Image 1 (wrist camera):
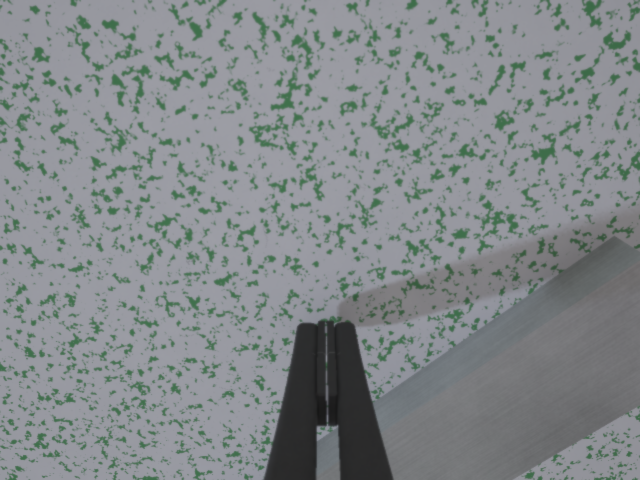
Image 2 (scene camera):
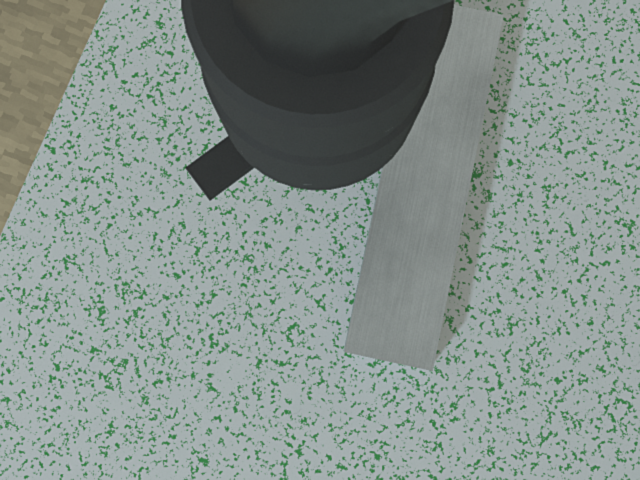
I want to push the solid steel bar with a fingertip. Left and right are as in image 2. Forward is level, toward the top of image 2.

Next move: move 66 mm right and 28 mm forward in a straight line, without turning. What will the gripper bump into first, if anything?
The solid steel bar
